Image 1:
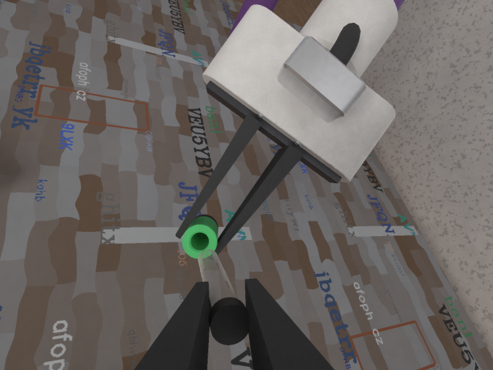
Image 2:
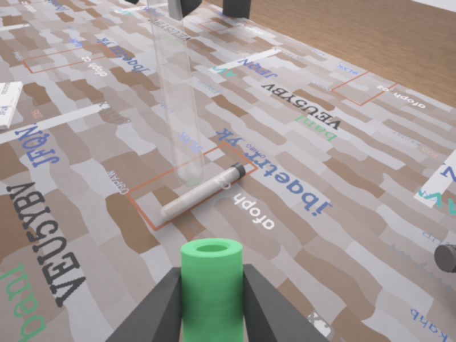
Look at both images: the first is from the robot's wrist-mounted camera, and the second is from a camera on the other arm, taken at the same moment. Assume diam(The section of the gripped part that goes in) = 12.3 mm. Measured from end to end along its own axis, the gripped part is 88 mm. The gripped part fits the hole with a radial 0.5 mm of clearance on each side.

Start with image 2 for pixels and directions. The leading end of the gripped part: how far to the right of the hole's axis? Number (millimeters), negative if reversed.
-7.3

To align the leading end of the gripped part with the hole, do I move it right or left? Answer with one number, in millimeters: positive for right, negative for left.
7.3

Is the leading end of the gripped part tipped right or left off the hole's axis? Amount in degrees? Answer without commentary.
Right, 7°

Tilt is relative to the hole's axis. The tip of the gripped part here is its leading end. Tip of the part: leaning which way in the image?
Right

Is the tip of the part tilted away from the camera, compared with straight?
Yes

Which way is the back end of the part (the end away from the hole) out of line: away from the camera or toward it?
Toward it

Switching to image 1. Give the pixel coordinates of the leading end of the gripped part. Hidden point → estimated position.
[207, 256]

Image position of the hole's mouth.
[199, 241]

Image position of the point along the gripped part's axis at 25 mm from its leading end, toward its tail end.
[211, 268]

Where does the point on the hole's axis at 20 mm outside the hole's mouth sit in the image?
[197, 248]

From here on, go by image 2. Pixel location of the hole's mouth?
[211, 246]

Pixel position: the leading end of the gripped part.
[192, 186]

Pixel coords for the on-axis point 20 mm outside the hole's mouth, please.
[210, 198]

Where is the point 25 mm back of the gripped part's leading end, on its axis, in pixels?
[182, 124]

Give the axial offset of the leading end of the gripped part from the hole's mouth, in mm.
25.2 mm

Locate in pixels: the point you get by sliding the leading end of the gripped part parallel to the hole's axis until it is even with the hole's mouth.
[193, 247]

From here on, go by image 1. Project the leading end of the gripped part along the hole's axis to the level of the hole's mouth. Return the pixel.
[208, 246]

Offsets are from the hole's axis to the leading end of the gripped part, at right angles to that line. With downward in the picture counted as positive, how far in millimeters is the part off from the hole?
+3.5 mm

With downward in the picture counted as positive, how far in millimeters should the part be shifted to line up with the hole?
-3.5 mm

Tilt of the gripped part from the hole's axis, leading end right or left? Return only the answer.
Left

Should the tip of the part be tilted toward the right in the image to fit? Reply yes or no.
yes
